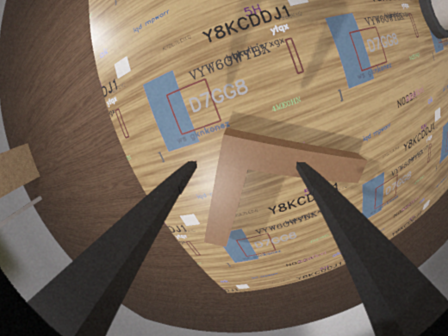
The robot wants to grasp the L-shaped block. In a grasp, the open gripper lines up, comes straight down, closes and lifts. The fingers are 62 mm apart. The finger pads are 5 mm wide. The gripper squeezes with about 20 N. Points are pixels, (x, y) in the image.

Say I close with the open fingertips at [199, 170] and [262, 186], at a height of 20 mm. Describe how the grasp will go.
It's held firmly, and lifts cleanly.
